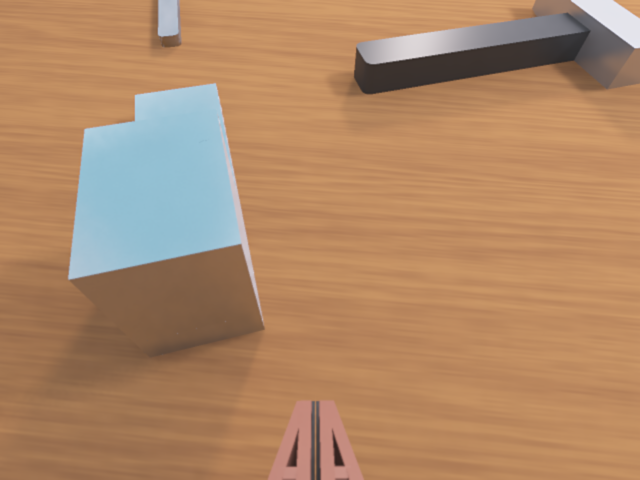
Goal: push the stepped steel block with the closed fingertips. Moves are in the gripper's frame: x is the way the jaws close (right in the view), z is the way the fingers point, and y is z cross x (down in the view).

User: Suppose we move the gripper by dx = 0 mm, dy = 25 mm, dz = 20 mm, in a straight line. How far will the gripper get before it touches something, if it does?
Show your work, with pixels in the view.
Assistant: Path of the gripper's tip: [315, 413] to [315, 436]
Height above the table: 60 mm to 28 mm
Nothing is in the way.
Answer: All the way
